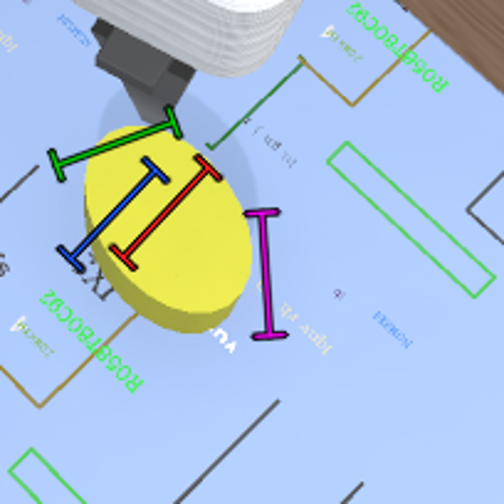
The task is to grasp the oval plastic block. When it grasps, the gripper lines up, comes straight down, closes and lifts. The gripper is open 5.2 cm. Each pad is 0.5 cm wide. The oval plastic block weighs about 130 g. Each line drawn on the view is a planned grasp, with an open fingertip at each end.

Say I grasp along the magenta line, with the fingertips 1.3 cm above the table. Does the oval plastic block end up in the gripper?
No.
